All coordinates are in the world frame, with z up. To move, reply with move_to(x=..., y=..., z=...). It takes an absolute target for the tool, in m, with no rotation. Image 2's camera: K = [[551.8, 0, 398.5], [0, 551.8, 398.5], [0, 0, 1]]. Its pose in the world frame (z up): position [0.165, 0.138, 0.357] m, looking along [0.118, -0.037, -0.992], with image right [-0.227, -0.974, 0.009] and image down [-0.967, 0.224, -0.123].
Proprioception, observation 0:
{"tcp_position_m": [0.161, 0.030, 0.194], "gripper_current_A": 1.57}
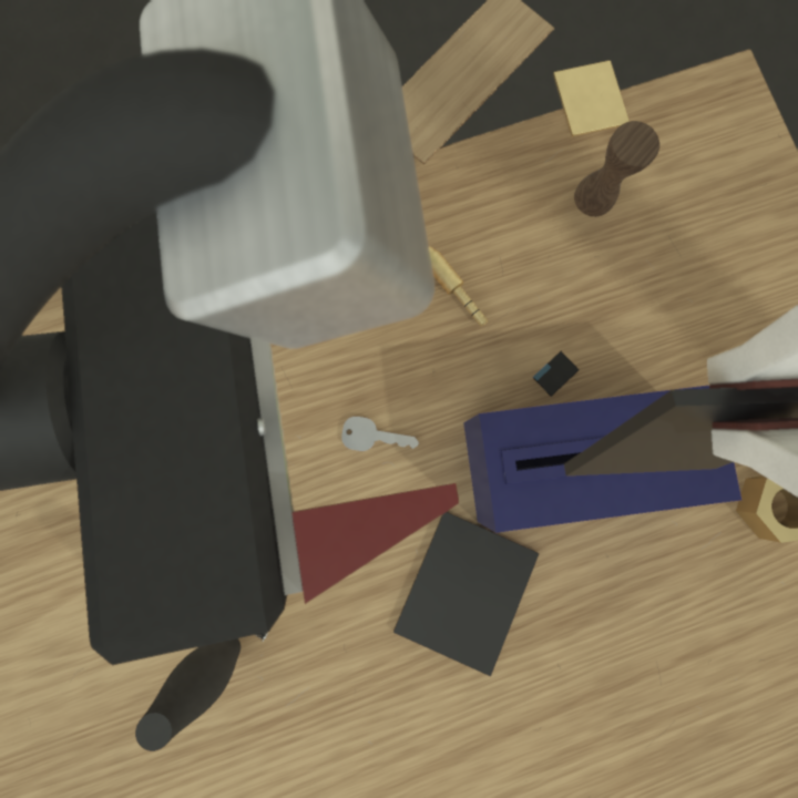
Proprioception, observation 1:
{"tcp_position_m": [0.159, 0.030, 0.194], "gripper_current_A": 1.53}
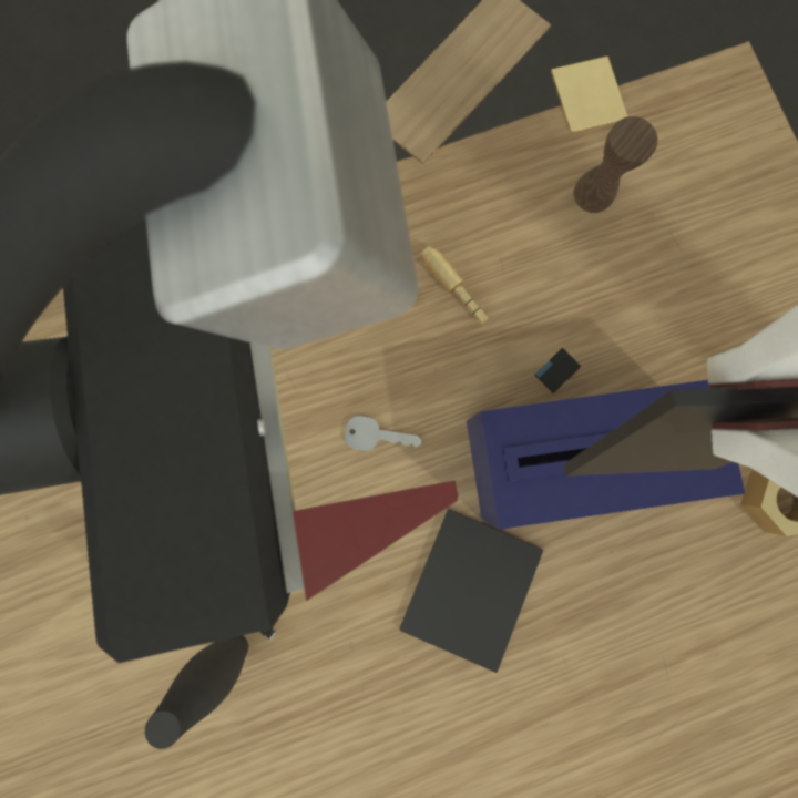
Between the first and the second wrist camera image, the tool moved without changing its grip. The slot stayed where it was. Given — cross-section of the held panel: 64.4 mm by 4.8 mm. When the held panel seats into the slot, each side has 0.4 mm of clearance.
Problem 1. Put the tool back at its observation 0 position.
move_to(x=0.161, y=0.030, z=0.194)
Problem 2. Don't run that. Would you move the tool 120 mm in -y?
move_to(x=0.159, y=-0.090, z=0.194)
